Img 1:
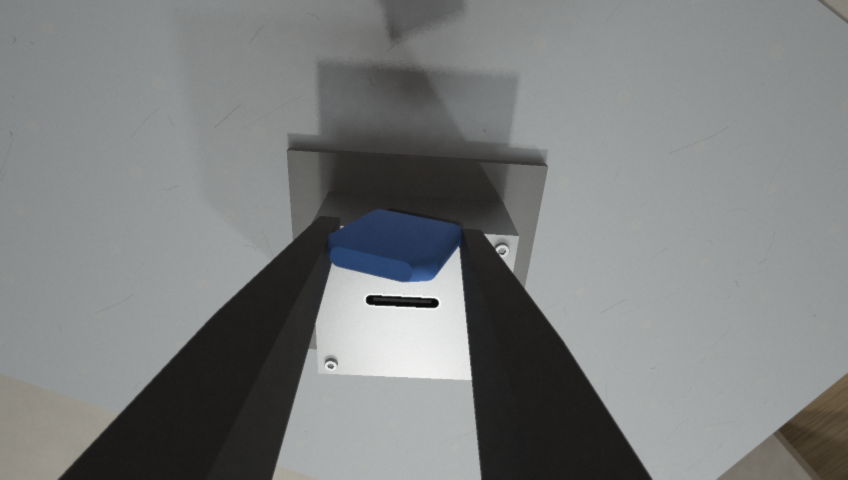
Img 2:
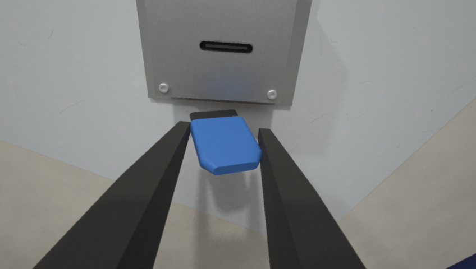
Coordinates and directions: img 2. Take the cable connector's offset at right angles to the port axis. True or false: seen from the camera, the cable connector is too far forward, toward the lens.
False
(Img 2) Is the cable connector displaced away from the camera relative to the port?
Yes
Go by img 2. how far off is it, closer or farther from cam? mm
farther, 36 mm
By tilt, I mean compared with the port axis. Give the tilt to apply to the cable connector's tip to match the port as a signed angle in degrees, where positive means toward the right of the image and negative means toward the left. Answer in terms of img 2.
+19°
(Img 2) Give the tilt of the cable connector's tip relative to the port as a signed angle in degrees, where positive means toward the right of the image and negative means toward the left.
-19°
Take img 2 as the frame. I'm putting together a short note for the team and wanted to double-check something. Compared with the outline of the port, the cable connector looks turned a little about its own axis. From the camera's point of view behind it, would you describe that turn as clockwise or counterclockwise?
Clockwise
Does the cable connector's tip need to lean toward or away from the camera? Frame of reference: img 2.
It needs to lean away from the camera.
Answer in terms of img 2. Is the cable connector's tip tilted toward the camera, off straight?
Yes.
